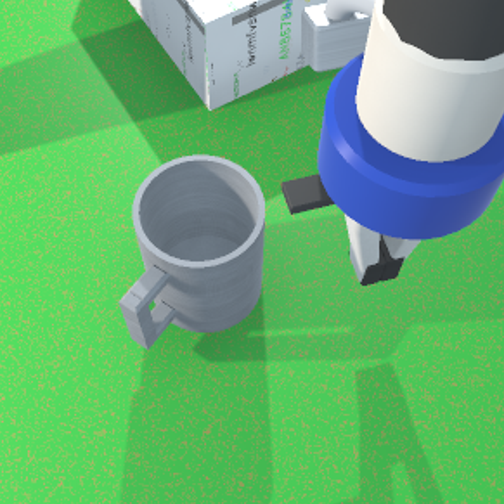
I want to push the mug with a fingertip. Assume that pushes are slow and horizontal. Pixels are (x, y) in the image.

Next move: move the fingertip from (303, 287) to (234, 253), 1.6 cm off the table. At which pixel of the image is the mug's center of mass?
(196, 261)

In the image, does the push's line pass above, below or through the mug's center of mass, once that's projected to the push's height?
Above it

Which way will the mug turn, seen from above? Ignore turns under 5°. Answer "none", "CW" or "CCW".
CCW
